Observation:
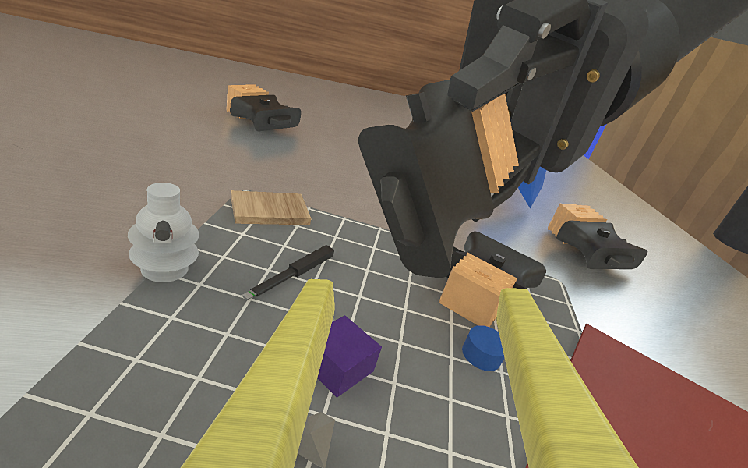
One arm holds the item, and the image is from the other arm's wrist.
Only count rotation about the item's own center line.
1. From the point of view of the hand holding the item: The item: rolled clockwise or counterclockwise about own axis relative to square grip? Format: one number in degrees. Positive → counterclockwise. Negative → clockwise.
-29
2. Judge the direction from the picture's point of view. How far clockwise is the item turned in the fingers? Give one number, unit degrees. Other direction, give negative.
-29
